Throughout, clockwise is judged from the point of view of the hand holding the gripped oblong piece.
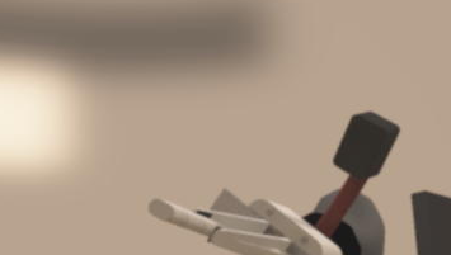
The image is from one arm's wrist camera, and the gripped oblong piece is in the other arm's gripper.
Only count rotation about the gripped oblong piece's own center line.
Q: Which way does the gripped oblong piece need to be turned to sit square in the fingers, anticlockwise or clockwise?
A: Anticlockwise
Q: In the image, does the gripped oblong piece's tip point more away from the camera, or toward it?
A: Toward
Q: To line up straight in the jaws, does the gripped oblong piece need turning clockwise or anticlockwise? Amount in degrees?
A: Anticlockwise, 10.6°
